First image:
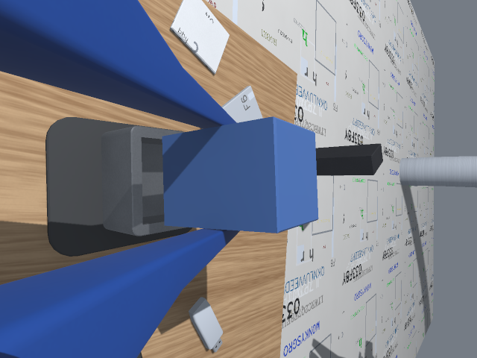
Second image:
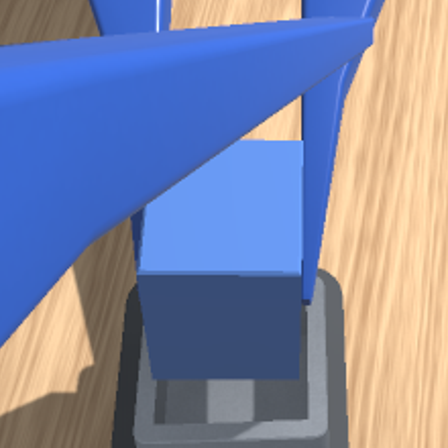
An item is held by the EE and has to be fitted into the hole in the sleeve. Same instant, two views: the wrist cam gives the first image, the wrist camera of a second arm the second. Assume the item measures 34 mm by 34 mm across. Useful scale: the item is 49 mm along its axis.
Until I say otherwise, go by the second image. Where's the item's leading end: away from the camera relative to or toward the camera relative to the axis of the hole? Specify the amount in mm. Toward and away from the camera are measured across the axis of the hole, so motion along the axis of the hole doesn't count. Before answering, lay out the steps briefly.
The second image: leading end at (229, 314), hole at (233, 354)
The first image: leading end at (192, 180), hole at (177, 180)
Let g be the gap along the axis, d the offset away from the second image's camera, and s the offset to the right in the second image
s ≈ 0.1 mm
In the second image it looks 9.3 mm out along the axis: 0.54 g + 0.84 d = 9.3
In the first image it looks 6.6 mm out along the axis: 0.62 g - 0.77 d - 0.12 s = 6.6
Solving: g = 13.6 mm, d = 2.3 mm
Final answer: 2.3 mm away
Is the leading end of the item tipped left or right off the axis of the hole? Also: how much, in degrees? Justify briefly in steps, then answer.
Leading end at (229, 314)
30 mm back along its center line: (225, 249)
If it were straight, that would be at (220, 237)
The difference has a component of 3.5 px right
At about 4.47 px/mm, that's 3.5 / 4.47 = 0.8 mm
Its tail end leans asin(0.8 / 30) = 2° that way, so its leading end points left
Final answer: 2° left
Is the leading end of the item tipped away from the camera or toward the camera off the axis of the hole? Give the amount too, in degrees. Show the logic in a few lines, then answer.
If it were straight, the item would be seen about 34° from end-on
It's seen about 28° from end-on
Its tail end leans 34 - 28 = 6° toward the camera, so its leading end points away from the camera
Final answer: 6° away
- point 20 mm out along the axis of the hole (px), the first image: (207, 180)
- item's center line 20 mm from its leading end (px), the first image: (230, 178)
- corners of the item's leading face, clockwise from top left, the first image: (162, 138), (215, 146), (217, 215), (164, 223)
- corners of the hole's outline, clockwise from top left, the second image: (163, 293), (306, 289), (308, 419), (153, 425)
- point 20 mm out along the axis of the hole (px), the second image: (228, 307)
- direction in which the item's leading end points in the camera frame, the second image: [-0.04, 0.68, 0.73]
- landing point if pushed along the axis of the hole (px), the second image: (232, 345)
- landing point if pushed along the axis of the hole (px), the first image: (173, 180)
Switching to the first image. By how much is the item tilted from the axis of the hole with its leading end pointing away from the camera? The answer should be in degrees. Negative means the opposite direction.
-6
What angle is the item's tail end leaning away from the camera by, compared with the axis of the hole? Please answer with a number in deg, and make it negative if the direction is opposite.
+6
